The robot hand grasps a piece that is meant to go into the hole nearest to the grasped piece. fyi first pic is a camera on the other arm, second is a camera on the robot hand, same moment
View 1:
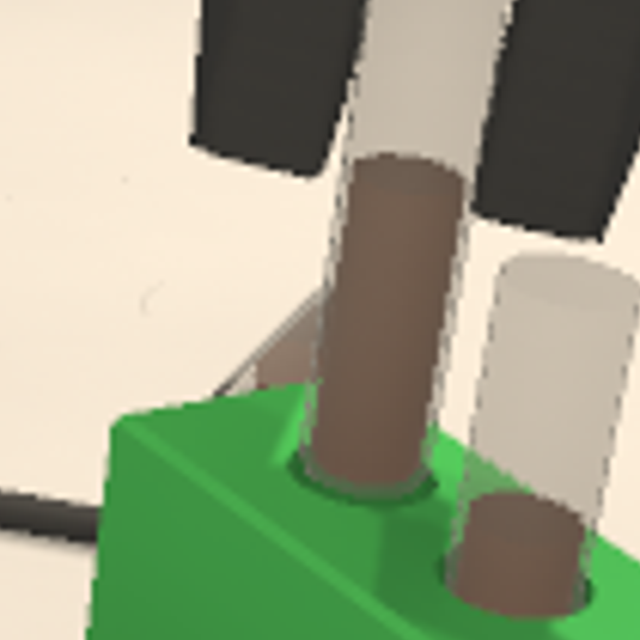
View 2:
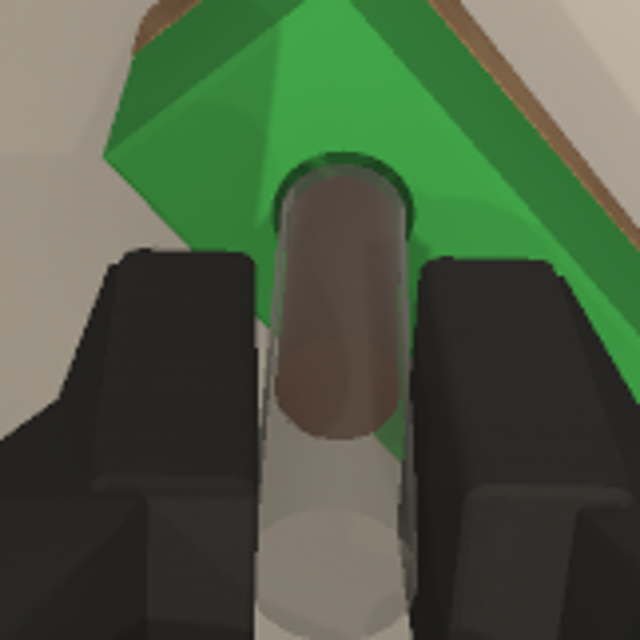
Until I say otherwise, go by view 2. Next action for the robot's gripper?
It's lined up and straight, so push it straight in.

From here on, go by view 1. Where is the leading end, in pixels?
(362, 470)

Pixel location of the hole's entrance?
(362, 472)

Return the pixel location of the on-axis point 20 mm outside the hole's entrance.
(397, 256)

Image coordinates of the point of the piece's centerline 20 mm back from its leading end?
(397, 254)

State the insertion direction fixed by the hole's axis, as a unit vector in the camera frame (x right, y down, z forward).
[-0.16, 0.90, 0.41]

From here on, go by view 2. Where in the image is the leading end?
(343, 214)

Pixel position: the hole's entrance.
(343, 214)

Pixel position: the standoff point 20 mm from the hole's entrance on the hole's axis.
(339, 338)

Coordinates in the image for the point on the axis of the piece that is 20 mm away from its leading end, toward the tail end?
(338, 338)

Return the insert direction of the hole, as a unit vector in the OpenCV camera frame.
[0.08, -0.48, 0.87]

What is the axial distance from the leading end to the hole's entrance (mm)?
0.2

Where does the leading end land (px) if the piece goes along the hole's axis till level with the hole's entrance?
(343, 213)

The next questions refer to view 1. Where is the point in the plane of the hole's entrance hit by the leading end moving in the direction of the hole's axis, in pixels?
(362, 472)
